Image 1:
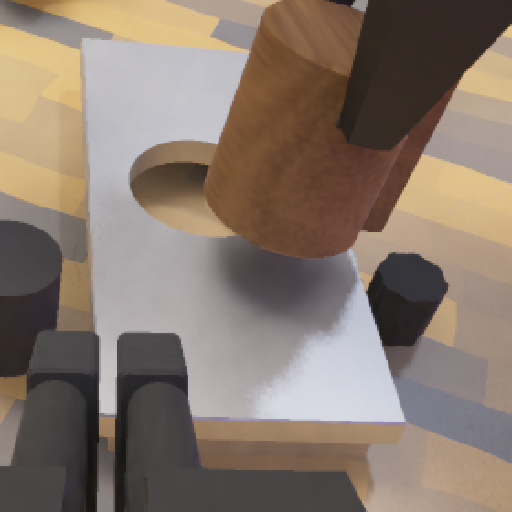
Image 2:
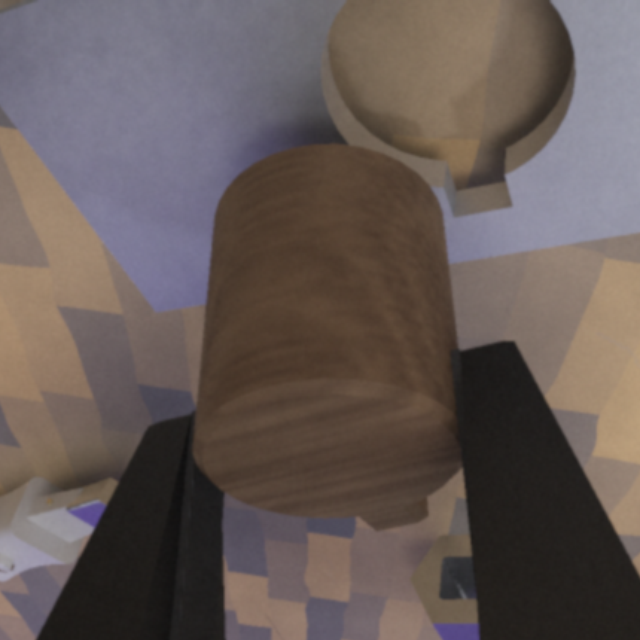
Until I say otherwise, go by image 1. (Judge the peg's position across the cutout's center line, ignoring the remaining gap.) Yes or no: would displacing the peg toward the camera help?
No
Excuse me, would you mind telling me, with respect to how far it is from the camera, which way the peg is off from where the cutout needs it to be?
Too near the camera
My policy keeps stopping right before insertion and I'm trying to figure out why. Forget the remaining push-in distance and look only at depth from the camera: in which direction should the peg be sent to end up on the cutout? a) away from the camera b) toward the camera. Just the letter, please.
a
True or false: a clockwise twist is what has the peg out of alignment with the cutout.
False
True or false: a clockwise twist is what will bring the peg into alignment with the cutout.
True
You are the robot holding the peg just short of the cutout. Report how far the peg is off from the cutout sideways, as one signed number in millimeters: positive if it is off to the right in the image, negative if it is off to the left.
+18 mm
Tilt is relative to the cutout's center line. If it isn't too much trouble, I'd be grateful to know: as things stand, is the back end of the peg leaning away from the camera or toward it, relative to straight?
Away
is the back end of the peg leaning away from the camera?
yes
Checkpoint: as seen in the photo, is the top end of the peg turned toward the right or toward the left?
right
